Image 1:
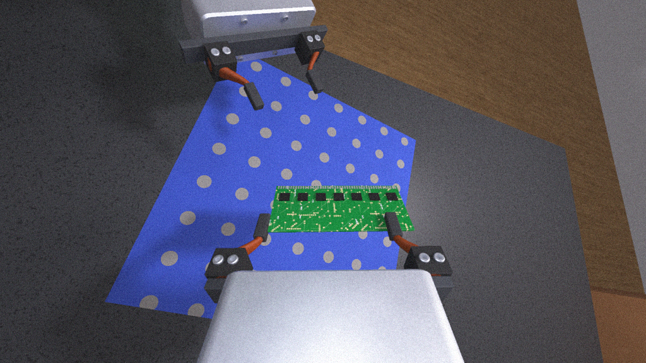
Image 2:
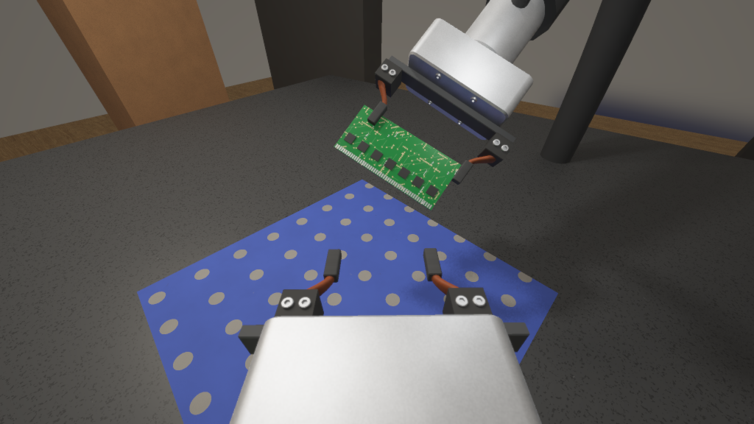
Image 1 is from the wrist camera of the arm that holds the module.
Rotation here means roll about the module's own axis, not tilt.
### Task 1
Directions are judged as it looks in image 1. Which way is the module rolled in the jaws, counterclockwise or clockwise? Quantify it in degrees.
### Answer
Clockwise, 2°
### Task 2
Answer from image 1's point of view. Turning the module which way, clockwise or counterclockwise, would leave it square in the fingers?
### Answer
Counterclockwise
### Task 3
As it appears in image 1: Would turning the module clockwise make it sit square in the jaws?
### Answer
No
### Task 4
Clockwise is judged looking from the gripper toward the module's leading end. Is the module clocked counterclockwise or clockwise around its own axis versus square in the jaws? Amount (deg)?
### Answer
Clockwise, 2°
